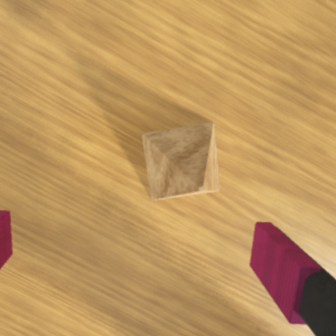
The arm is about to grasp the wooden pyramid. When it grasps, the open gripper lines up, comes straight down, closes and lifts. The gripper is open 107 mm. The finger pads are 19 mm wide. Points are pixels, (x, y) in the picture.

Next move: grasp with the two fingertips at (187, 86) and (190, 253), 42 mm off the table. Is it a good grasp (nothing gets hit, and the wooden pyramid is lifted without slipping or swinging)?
Yes.
